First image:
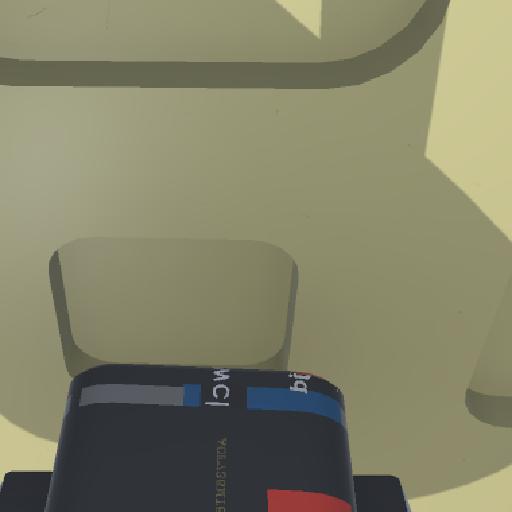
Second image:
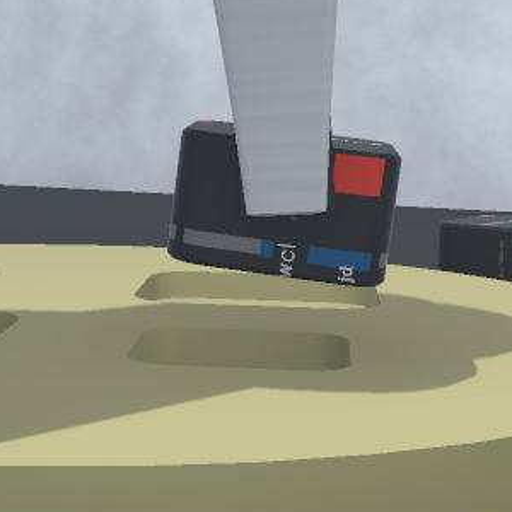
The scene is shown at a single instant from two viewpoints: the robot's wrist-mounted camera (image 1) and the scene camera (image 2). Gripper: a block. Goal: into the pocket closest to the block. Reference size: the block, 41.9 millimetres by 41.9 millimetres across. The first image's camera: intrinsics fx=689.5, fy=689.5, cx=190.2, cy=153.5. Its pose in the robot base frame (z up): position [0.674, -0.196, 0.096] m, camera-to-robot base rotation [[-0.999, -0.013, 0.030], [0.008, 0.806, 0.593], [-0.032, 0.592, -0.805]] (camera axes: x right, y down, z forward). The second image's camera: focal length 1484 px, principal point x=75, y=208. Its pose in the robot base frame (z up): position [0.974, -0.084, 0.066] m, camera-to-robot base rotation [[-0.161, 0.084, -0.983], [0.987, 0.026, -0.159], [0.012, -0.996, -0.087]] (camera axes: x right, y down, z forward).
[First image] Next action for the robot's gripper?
Swing the block's back end 6.2° closer to the camera, pivoting on its leading end. Shift the block 6 mm left and 6 mm closer to the camera. Then slide it straight in.
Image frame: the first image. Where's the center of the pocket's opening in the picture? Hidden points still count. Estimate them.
x=174, y=324
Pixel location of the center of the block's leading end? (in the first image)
x=205, y=430
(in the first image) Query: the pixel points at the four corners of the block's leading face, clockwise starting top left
x=70, y=361, x=344, y=373, x=314, y=486, x=98, y=475
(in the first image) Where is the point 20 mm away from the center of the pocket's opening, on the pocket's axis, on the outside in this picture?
x=168, y=425
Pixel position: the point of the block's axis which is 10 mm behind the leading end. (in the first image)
x=202, y=493
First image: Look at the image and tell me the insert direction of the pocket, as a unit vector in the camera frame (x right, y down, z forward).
[0.03, -0.59, 0.80]
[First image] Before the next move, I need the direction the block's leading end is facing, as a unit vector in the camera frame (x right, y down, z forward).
[0.05, -0.68, 0.74]
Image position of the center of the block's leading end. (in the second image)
x=275, y=260
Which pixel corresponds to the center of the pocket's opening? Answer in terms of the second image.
x=241, y=347
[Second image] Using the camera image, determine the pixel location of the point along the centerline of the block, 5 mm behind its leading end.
x=279, y=235
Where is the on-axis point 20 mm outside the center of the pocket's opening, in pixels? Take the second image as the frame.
x=243, y=247
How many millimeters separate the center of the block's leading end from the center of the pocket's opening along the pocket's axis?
17 mm
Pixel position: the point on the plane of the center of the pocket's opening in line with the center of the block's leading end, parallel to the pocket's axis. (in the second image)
x=273, y=343
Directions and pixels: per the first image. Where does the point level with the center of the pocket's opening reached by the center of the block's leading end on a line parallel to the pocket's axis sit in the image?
x=206, y=347
